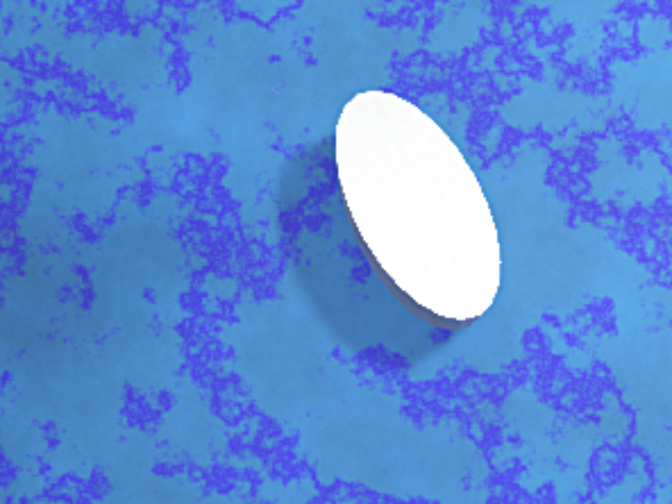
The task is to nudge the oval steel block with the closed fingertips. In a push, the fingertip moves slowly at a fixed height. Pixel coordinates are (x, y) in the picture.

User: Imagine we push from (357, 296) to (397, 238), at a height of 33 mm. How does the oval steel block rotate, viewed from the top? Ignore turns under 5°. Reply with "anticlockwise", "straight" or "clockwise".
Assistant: straight
